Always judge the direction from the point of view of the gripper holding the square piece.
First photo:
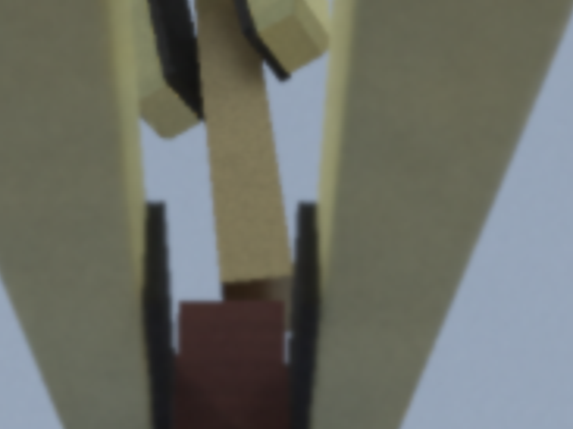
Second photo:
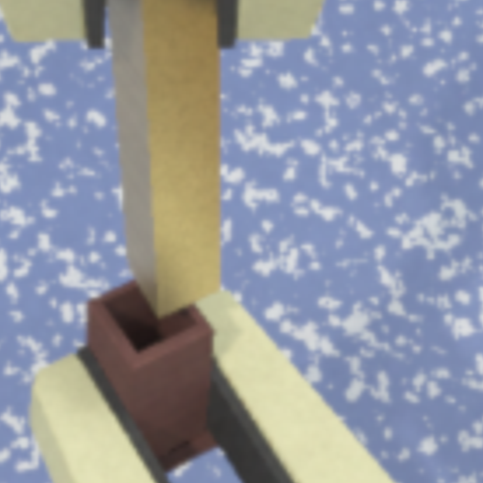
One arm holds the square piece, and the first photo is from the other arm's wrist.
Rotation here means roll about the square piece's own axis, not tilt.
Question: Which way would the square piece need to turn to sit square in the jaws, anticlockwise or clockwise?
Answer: Clockwise
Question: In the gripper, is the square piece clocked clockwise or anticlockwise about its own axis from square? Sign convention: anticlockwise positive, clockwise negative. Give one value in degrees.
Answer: 26
